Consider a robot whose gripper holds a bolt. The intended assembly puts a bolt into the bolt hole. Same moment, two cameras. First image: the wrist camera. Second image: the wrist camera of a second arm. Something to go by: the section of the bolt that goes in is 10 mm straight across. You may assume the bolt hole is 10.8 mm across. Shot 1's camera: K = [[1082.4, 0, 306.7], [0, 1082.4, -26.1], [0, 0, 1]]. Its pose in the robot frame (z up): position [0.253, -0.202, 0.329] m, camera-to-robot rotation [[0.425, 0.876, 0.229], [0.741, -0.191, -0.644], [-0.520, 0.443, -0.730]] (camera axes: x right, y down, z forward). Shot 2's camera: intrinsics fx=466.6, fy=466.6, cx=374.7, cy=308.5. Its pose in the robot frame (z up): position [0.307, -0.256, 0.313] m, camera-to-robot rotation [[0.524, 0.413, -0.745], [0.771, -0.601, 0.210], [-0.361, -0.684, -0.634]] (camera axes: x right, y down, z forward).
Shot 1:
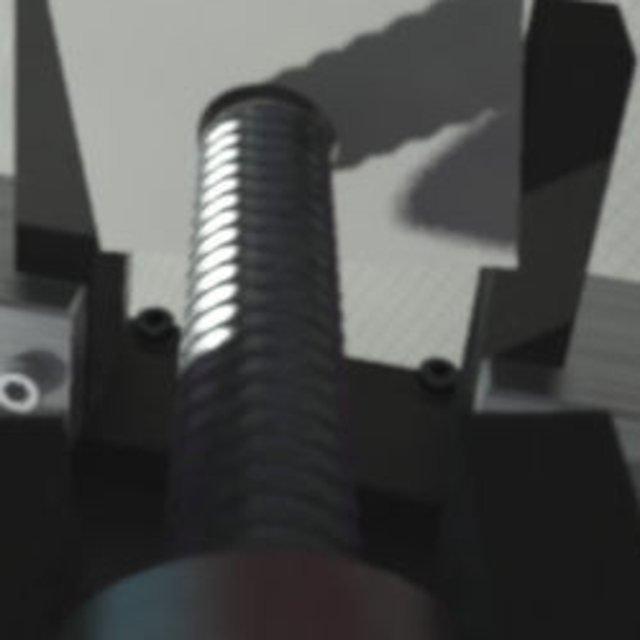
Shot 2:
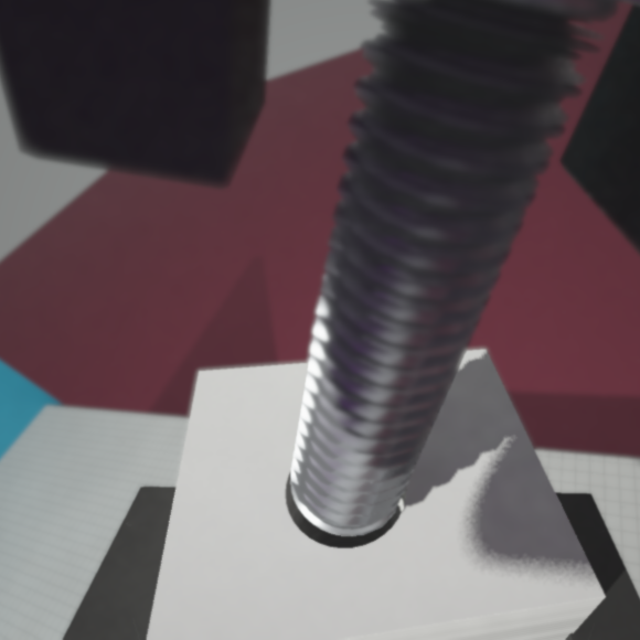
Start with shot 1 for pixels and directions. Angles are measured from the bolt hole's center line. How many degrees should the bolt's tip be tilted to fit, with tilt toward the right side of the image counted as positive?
9°
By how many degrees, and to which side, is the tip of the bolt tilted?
9° to the left
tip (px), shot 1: (264, 150)
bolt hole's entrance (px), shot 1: (267, 142)
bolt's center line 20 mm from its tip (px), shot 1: (262, 366)
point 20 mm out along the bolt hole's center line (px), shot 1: (211, 351)
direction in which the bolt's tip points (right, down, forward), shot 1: [-0.03, -0.49, 0.87]
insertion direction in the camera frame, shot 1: [0.13, -0.48, 0.87]
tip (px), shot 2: (345, 482)
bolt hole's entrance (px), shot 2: (346, 486)
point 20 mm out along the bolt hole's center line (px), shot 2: (347, 313)
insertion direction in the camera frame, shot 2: [-0.04, 0.78, 0.62]
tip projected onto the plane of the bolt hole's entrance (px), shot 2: (345, 487)
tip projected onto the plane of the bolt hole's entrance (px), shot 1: (266, 143)
